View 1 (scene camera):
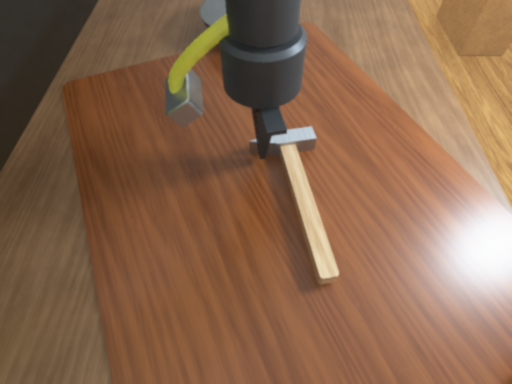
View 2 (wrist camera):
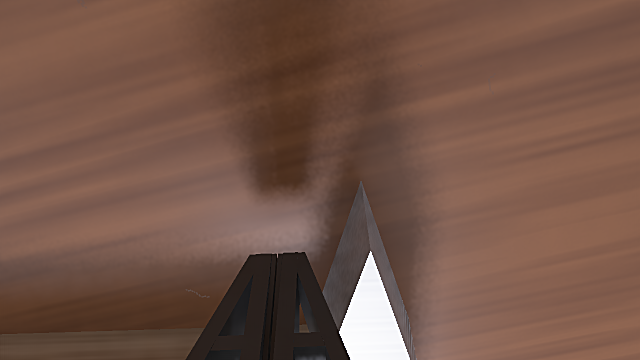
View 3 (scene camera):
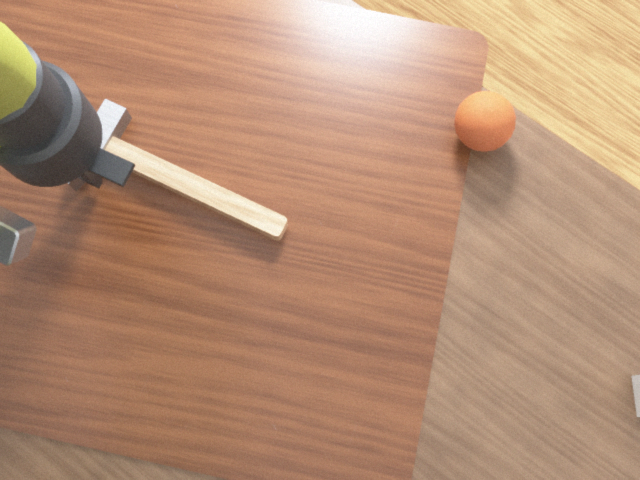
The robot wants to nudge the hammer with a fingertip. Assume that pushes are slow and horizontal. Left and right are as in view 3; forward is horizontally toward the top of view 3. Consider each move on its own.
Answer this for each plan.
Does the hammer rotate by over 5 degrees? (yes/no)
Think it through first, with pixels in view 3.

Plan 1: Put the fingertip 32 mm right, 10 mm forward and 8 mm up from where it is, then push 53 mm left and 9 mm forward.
Center of mass: [111, 145]
Path: [130, 169] to [70, 159]
Looking along the push, its line passes 21 mm left of the center of mass.
Pushing on the left turns it clockwise.
Answer: yes

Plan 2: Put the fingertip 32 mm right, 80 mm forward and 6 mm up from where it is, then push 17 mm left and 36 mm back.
Center of mass: [111, 145]
Path: [136, 95] to [114, 133]
Looking along the push, its line passes 1 mm right of the center of mass.
That leaves almost no lever to turn it.
Answer: no

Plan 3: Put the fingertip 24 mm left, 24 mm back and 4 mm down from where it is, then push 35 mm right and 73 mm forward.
Center of mass: [111, 145]
Path: [67, 211] to [113, 132]
Looking along the push, its line passes 8 mm left of the center of mass.
Pushing on the left turns it clockwise.
Answer: yes

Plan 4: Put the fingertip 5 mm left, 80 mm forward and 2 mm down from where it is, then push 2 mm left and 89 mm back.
Center of mass: [111, 145]
Path: [96, 98] to [86, 193]
Looking along the push, its line passes 19 mm right of the center of mass.
Pushing on the right turns it counterclockwise.
Answer: yes

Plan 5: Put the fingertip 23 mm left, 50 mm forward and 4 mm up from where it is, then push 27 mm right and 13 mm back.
Center of mass: [111, 145]
Path: [72, 127] to [102, 141]
Looking along the push, its line passes 1 mm right of the center of mass.
That leaves almost no lever to turn it.
Answer: no

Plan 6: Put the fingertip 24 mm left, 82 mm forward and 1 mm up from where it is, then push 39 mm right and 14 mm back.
Center of mass: [111, 145]
Path: [75, 95] to [118, 110]
Looking along the push, its line passes 33 mm left of the center of mass.
Pushing on the left turns it clockwise.
Answer: yes

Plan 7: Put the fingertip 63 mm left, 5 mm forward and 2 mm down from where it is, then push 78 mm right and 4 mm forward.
Center of mass: [111, 145]
Path: [24, 178] to [114, 174]
Looking along the push, its line passes 25 mm right of the center of mass.
Pushing on the right turns it counterclockwise.
Answer: yes

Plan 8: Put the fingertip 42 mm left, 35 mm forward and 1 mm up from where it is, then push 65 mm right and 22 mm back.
Center of mass: [111, 145]
Path: [50, 145] to [122, 168]
Looking along the push, its line passes 17 mm right of the center of mass.
Pushing on the right turns it counterclockwise.
Answer: yes
